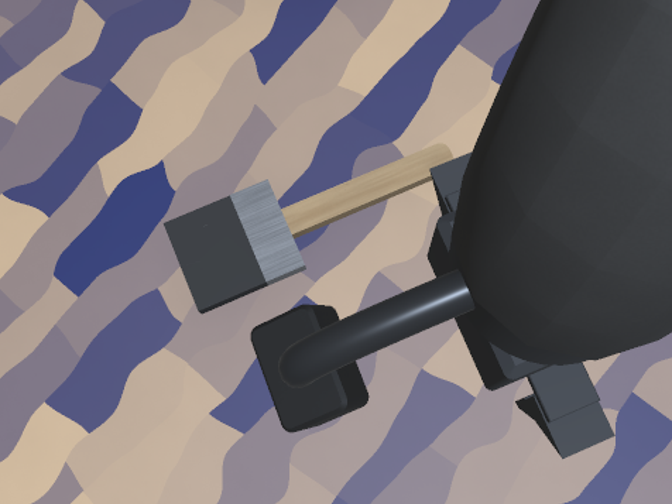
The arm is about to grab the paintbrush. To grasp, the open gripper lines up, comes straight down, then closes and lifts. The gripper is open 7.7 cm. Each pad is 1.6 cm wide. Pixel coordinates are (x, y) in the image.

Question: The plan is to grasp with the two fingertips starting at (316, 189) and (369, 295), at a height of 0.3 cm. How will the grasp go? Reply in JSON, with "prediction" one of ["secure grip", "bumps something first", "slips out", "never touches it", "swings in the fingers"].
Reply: {"prediction": "secure grip"}
